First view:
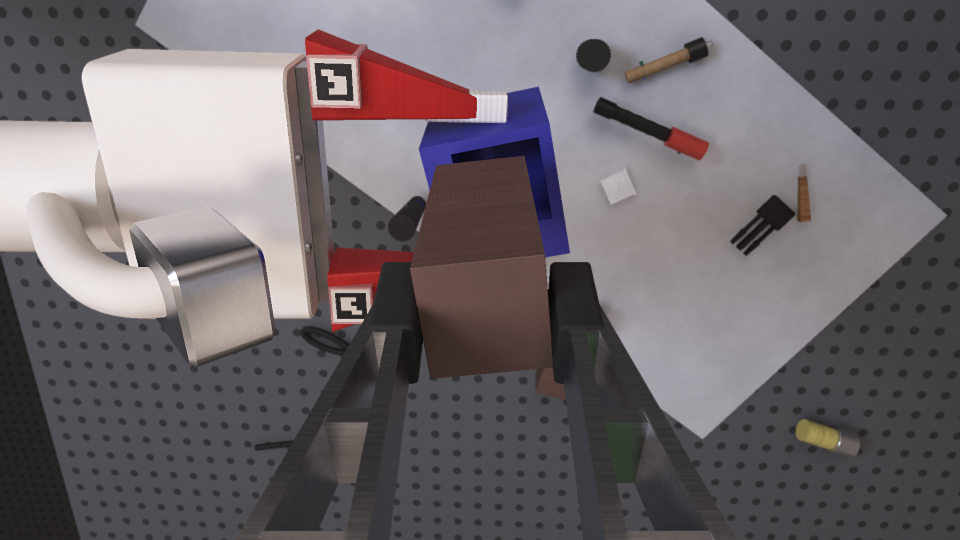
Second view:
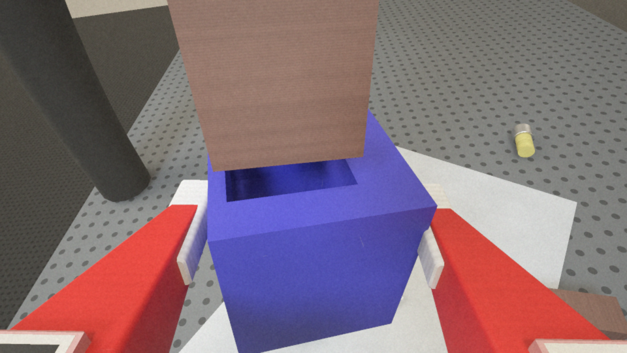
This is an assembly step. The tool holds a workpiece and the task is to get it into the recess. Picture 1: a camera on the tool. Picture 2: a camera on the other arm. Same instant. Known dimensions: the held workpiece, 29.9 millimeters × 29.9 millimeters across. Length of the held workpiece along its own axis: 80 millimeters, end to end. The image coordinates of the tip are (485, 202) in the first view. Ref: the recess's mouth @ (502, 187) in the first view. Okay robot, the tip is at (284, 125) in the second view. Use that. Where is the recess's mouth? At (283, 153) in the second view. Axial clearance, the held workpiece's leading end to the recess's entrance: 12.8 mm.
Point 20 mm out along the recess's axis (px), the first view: (503, 208)
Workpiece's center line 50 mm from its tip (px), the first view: (484, 263)
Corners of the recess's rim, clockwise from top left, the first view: (450, 154), (538, 137), (552, 218), (469, 233)
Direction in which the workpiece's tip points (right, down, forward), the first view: [0.00, -0.43, 0.90]
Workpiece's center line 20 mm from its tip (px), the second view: (276, 36)
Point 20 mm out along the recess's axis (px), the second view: (281, 84)
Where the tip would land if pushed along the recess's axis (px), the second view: (285, 168)
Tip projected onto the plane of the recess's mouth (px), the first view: (485, 188)

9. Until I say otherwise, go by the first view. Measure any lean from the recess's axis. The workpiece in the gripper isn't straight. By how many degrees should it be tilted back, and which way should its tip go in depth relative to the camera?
3°, tip toward the camera

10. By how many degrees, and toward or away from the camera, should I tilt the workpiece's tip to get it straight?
3 degrees, toward the camera.

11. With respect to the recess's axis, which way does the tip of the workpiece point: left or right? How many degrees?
Left, 1 degree

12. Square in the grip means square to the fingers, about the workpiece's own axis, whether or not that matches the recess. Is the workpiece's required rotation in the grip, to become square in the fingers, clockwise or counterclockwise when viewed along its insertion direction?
Clockwise

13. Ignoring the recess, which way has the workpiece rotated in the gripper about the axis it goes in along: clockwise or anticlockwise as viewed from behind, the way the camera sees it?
anticlockwise

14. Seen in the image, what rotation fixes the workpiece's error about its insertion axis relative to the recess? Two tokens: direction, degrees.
anticlockwise 5

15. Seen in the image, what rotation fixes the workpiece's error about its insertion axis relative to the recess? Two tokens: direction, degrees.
anticlockwise 5

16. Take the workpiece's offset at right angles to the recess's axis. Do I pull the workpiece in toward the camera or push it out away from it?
Pull it in toward the camera, 1 mm.

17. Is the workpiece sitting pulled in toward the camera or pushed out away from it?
Pushed out away from the camera, 1 mm.
